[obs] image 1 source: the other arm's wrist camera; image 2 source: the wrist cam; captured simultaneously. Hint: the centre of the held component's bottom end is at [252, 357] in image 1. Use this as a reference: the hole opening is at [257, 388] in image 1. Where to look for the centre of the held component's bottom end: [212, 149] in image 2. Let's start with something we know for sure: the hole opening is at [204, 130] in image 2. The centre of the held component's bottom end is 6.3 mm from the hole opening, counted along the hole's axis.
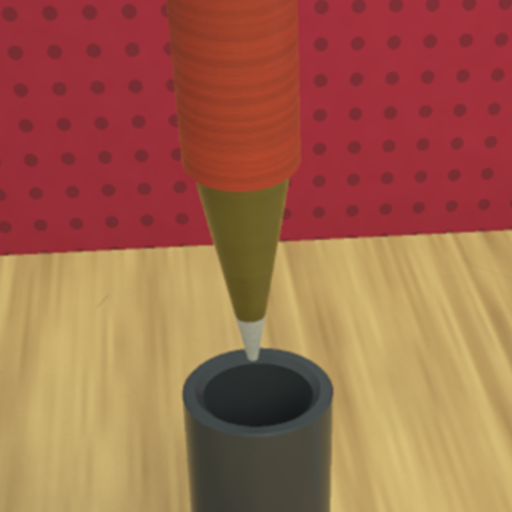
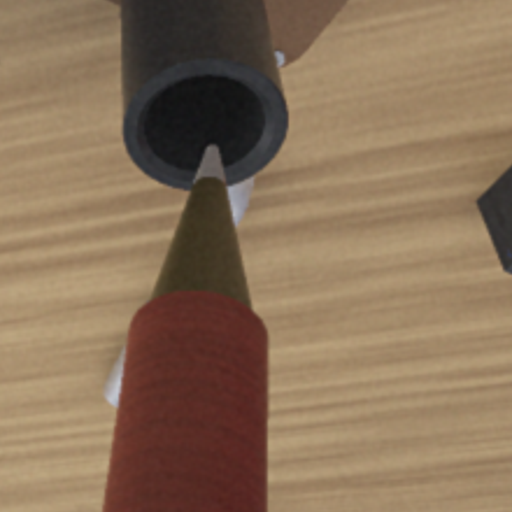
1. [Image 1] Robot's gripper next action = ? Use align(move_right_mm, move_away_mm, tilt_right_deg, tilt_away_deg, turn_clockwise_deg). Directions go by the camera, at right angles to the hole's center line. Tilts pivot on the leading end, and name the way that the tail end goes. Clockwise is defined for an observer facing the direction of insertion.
align(0.8, -0.9, 1, 7, 0)
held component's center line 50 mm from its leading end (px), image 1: [238, 102]
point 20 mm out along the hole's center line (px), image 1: [255, 293]
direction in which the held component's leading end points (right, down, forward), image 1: [-0.02, 0.70, 0.71]
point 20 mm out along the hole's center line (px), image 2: [214, 210]
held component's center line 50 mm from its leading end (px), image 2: [193, 396]
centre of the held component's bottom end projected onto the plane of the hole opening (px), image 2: [209, 125]
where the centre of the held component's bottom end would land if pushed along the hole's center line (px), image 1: [253, 385]
